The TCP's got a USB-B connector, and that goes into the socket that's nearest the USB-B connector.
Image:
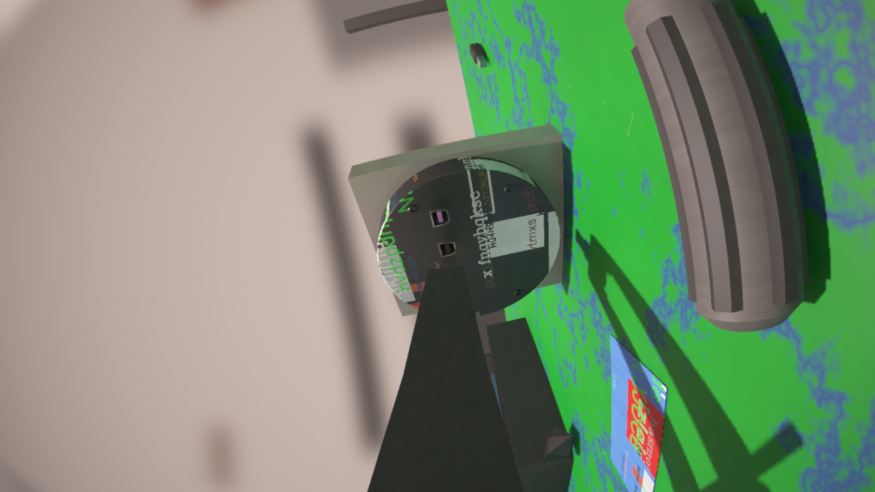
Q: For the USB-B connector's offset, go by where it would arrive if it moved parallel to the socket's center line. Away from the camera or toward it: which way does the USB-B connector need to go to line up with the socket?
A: toward
